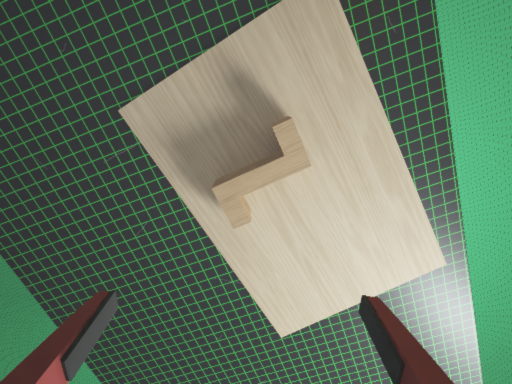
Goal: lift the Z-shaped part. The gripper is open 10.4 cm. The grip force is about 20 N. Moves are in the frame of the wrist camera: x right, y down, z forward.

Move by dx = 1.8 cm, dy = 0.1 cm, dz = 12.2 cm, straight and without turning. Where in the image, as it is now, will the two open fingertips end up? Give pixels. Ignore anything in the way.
[208, 245] and [327, 247]

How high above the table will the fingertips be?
6.6 cm

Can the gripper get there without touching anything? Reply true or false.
true
